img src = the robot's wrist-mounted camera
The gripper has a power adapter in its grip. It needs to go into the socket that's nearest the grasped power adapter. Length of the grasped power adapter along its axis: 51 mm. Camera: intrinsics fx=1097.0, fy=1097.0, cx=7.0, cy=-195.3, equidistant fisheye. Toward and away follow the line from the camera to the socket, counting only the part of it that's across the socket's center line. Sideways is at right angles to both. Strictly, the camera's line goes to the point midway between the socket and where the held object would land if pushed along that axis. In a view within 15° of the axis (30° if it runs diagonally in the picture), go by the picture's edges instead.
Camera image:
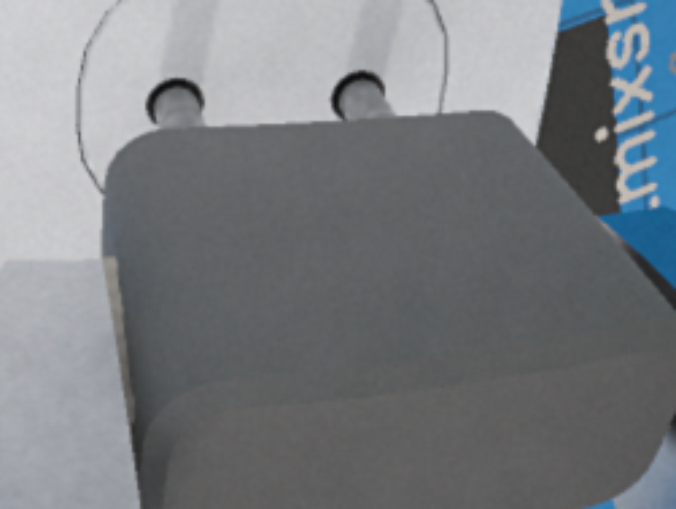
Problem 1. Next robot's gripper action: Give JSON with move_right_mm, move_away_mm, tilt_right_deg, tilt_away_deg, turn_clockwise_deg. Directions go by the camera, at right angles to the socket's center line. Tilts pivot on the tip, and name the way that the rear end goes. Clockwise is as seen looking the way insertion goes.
{"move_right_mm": 0.0, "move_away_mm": 0.0, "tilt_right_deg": 0, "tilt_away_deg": 0, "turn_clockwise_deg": 0}
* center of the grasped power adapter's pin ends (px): (268,101)
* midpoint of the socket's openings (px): (268,100)
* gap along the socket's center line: 0.2 mm
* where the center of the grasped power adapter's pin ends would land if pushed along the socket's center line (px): (268,100)
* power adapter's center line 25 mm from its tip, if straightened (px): (334,239)
